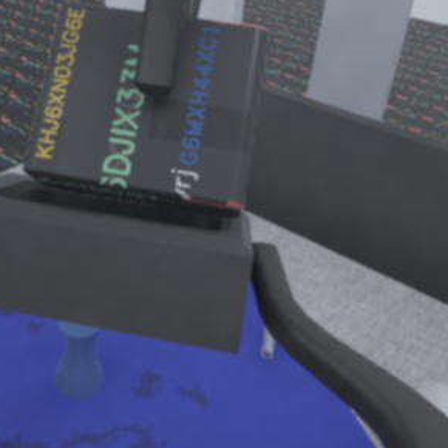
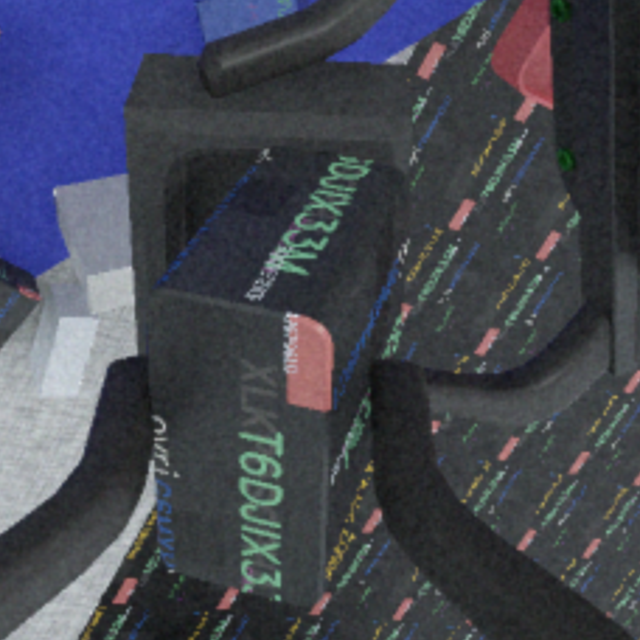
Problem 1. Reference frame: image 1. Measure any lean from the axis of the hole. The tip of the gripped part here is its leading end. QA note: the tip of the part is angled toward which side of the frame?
Left

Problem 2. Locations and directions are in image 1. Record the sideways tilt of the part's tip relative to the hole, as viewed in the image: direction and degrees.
Left, 3°

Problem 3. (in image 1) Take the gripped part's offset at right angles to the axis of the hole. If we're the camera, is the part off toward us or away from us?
toward us

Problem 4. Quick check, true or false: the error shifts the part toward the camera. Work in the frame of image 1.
True

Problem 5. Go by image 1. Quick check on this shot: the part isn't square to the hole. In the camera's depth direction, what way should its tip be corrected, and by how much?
Away from the camera, 17°

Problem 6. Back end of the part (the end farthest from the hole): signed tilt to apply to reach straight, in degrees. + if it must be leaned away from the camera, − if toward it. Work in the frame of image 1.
-17°

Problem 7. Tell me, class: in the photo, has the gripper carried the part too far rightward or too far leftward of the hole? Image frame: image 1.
It has carried it too far rightward.

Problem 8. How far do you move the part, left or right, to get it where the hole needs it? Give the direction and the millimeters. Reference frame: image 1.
3 mm left
